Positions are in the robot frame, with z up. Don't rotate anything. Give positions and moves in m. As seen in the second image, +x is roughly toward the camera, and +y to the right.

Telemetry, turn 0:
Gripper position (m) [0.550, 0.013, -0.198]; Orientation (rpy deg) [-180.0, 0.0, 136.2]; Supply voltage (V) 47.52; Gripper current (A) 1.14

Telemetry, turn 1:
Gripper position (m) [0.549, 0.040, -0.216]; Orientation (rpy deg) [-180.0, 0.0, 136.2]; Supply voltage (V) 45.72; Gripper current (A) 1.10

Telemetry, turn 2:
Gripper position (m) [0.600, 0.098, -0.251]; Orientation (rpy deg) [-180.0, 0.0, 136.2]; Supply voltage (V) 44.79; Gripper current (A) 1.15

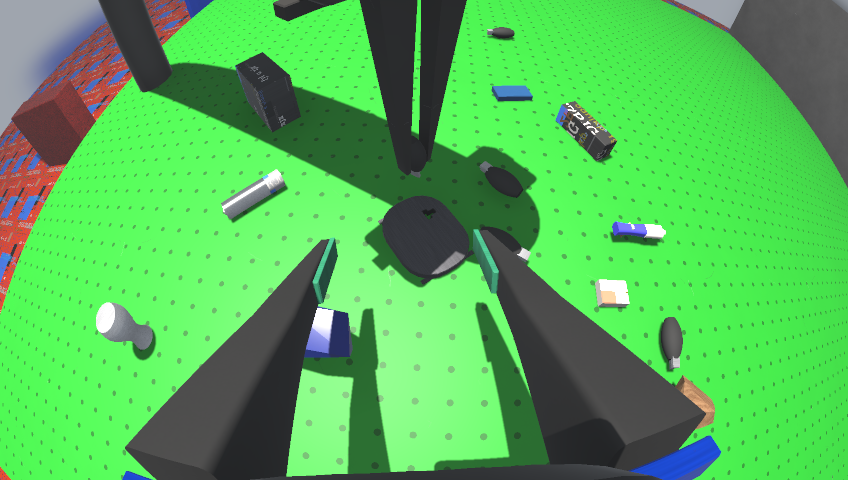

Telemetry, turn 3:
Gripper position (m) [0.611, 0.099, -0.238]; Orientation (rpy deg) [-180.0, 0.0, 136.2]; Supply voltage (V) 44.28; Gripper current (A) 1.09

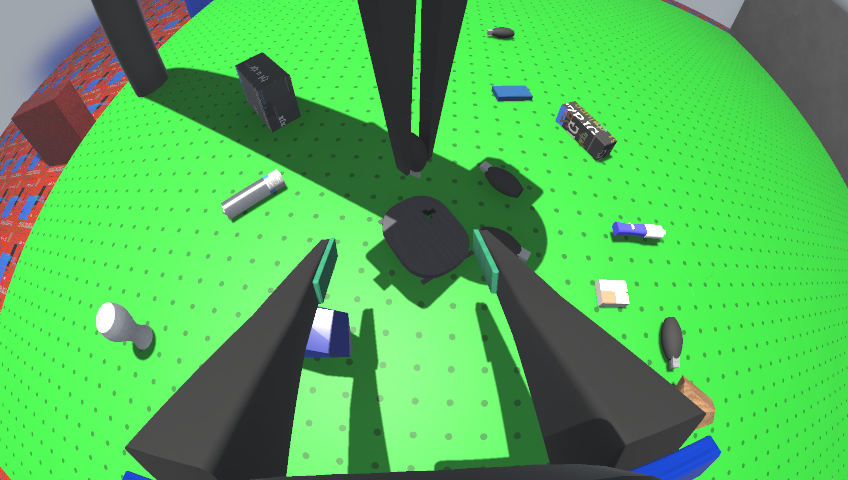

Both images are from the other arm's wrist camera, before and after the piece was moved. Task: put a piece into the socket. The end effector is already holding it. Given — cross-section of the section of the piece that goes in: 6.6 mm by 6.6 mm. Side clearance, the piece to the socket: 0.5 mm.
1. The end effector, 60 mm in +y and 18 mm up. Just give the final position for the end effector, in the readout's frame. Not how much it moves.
[0.611, 0.159, -0.220]
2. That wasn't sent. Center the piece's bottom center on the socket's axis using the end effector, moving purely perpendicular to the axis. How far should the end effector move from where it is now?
[0.015, 0.009, 0.000]
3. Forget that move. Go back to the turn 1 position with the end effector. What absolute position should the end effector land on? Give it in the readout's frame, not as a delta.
[0.549, 0.040, -0.216]
